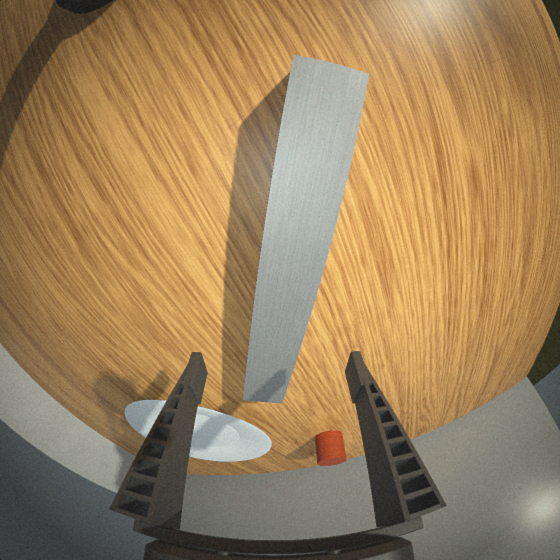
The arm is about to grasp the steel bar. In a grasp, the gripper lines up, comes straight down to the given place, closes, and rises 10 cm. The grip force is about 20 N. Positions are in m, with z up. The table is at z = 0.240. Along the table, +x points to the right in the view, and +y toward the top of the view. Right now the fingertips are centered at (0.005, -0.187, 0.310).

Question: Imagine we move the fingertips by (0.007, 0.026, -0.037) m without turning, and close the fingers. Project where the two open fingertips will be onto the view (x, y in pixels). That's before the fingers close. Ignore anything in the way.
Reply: (220, 292) and (350, 291)

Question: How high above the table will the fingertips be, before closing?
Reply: 0.034 m

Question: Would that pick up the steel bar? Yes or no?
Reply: No

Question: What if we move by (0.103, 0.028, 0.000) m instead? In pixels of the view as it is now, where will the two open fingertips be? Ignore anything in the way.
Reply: (388, 325) and (489, 315)
